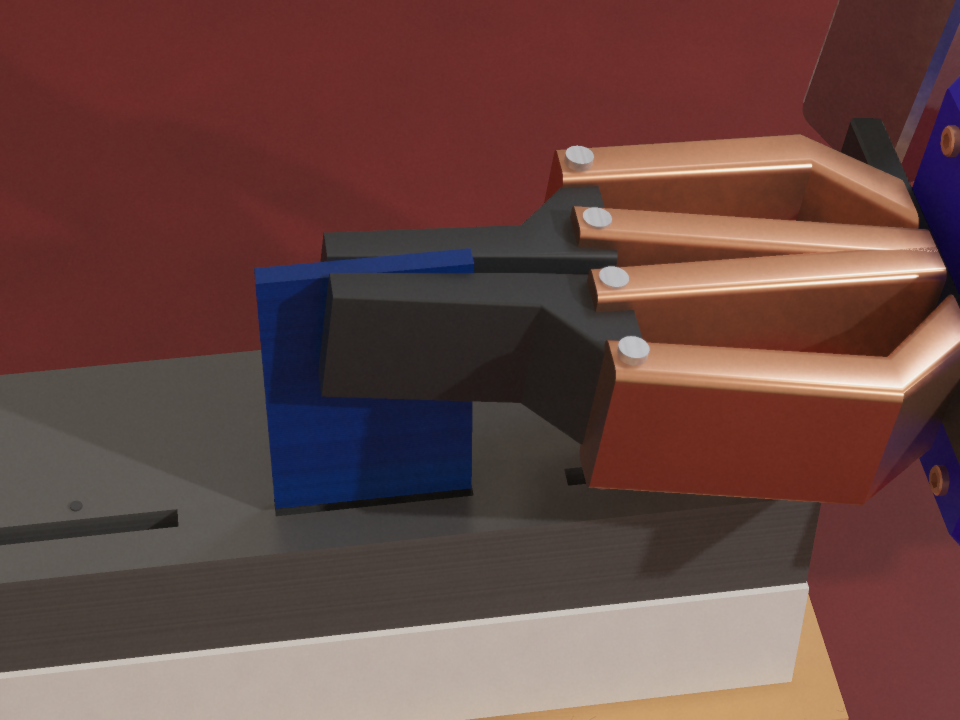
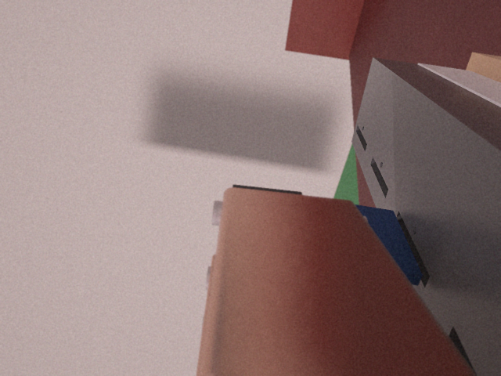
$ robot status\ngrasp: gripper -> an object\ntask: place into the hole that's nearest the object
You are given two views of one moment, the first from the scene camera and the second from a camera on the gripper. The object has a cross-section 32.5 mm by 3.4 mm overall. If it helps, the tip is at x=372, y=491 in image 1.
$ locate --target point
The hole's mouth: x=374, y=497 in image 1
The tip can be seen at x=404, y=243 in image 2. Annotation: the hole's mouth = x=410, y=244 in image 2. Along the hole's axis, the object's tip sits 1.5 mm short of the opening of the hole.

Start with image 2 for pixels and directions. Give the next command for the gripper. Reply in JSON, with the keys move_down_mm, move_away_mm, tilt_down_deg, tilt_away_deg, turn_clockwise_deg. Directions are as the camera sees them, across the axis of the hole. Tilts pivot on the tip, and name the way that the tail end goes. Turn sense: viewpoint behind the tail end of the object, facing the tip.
{"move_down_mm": 0.1, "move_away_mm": -0.1, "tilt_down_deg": 0, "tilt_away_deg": 0, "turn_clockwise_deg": 0}
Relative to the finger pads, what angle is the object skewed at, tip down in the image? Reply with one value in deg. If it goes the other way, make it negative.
-0.2
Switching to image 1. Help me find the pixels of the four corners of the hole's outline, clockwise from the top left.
x=273, y=499, x=470, y=478, x=473, y=495, x=275, y=516
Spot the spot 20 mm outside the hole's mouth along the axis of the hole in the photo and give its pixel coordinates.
x=370, y=414
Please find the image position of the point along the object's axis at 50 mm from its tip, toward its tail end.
x=364, y=269
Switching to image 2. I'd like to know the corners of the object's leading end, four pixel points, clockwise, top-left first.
x=393, y=210, x=423, y=275, x=418, y=285, x=390, y=219
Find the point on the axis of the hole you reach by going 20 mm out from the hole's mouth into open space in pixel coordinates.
x=340, y=232
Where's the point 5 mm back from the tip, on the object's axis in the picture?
x=387, y=240
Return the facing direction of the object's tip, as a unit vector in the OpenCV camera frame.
[0.99, 0.16, -0.04]
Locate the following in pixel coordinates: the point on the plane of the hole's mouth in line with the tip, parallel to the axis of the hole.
x=409, y=244
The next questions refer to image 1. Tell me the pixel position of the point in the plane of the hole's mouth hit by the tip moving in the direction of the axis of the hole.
x=373, y=497
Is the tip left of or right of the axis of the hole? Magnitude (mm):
left, 0.2 mm
